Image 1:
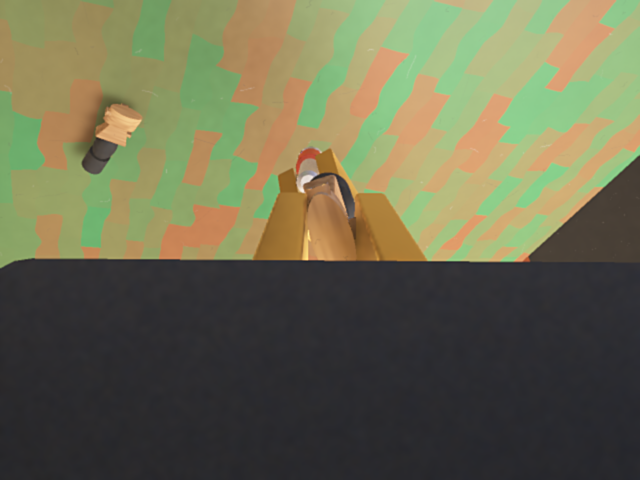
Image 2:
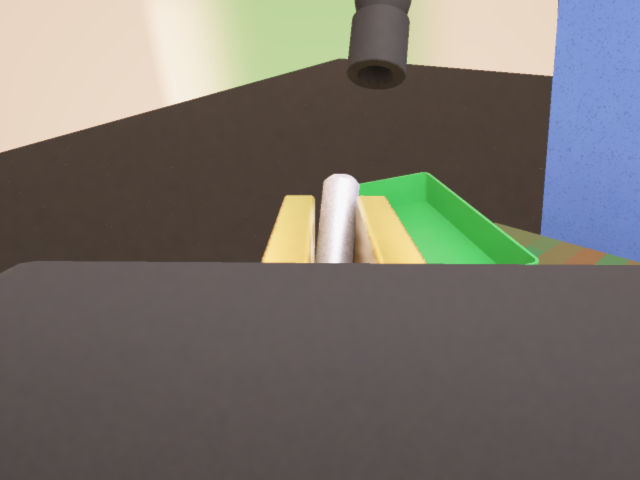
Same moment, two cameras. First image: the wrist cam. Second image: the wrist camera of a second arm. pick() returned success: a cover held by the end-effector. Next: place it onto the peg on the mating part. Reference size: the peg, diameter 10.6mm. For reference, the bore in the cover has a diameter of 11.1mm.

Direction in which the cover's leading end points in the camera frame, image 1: [0.00, -0.24, 0.97]
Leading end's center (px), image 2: (376,75)
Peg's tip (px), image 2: (342,178)
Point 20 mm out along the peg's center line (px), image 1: (307,190)
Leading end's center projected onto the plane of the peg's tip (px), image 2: (366,175)
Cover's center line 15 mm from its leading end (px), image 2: (379,31)
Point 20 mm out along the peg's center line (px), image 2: (348,115)
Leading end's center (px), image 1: (327,195)
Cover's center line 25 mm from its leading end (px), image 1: (329,207)
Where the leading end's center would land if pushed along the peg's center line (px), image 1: (326,183)
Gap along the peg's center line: 32.0 mm
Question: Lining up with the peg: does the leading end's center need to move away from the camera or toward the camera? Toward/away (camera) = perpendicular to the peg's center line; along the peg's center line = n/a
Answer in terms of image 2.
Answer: Away
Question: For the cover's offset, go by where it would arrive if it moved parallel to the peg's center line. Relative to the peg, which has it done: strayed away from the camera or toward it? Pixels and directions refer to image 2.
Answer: toward
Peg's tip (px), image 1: (308,182)
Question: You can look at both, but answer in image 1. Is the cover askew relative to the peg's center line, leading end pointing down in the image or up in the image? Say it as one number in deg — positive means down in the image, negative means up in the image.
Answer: 0
